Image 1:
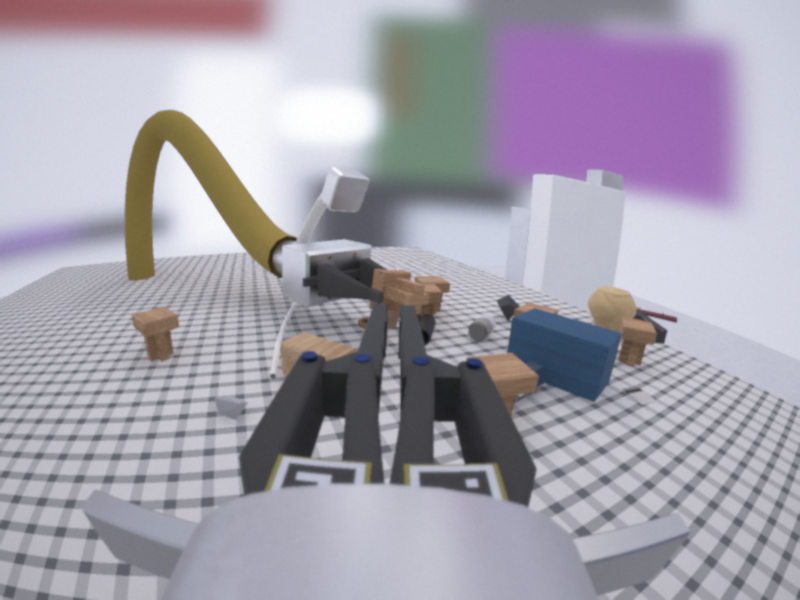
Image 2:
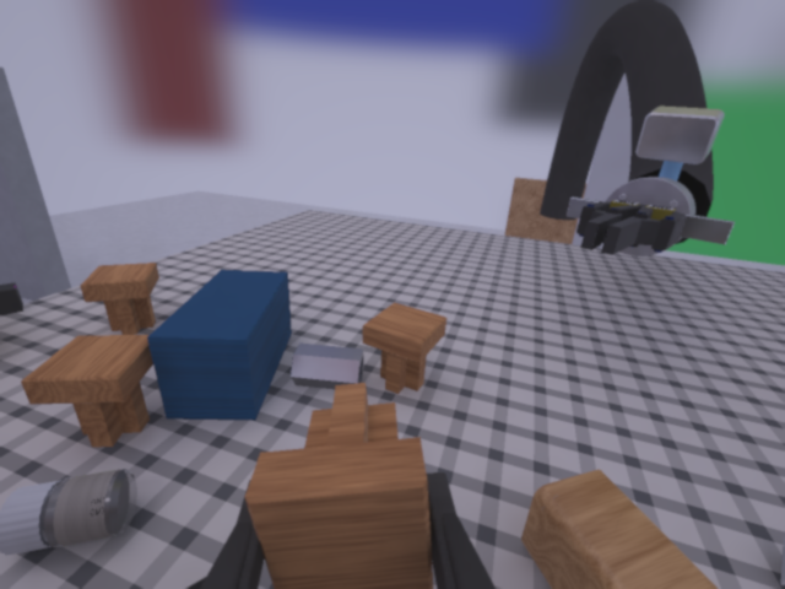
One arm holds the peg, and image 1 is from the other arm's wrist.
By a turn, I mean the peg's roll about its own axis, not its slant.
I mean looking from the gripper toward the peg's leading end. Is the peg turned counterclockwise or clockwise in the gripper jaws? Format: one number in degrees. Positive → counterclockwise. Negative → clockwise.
8
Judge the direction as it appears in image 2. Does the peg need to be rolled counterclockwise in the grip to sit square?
no
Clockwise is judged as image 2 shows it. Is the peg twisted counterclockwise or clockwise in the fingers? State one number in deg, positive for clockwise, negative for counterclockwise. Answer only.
-8
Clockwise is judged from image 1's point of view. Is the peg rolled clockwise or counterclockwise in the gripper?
clockwise
